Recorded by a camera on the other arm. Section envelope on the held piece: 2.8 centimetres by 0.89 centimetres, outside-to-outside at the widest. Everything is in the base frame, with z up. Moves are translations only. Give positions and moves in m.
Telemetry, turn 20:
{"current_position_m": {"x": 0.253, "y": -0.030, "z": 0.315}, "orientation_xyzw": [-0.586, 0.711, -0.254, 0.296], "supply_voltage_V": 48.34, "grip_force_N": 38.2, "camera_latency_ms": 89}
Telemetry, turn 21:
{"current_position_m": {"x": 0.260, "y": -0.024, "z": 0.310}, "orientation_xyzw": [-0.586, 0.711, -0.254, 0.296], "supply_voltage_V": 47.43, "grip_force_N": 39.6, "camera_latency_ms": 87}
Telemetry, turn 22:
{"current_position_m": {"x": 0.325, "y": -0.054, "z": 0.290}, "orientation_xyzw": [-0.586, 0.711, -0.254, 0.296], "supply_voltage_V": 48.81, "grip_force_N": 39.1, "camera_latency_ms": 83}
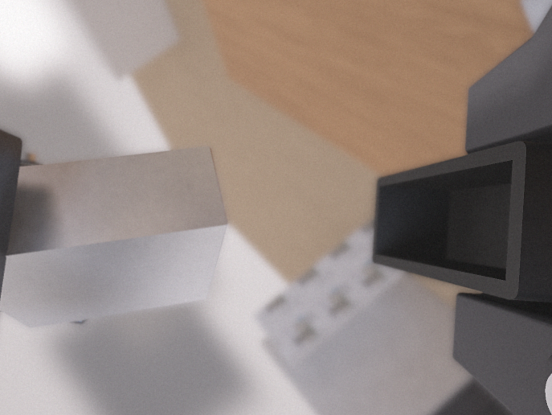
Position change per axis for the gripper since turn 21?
{"x": 0.065, "y": -0.030, "z": -0.020}
